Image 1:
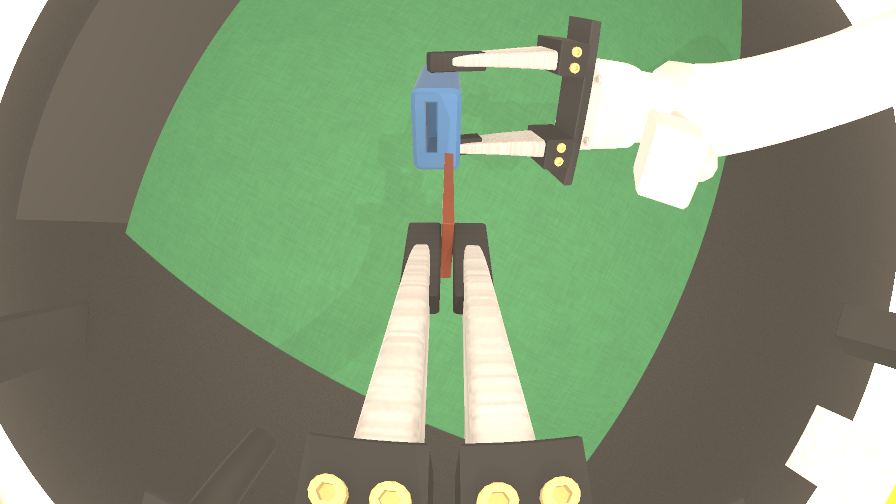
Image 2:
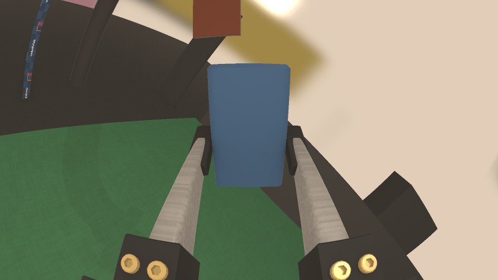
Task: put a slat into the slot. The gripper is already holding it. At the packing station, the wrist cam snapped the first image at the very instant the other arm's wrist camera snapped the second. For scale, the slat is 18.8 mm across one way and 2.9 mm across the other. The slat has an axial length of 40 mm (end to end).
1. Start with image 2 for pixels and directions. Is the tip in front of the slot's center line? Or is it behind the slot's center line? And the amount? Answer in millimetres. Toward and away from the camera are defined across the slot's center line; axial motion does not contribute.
5.1 mm in front

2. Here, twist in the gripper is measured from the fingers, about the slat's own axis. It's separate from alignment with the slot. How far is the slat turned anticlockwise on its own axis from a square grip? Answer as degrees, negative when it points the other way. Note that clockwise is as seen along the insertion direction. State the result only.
-2

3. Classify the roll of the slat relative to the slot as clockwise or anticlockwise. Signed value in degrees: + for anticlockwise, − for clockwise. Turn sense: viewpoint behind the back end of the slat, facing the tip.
-2
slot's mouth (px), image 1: (431, 128)
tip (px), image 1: (447, 177)
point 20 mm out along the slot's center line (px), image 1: (428, 151)
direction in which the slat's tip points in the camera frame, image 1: [0.01, -0.66, 0.75]
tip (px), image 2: (216, 36)
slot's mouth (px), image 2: (252, 63)
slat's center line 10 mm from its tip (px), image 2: (216, 12)
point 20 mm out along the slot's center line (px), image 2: (252, 18)
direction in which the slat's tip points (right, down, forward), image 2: [0.00, 0.92, 0.40]
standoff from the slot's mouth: 11.4 mm
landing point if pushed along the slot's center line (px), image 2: (217, 64)
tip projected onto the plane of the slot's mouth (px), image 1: (448, 162)
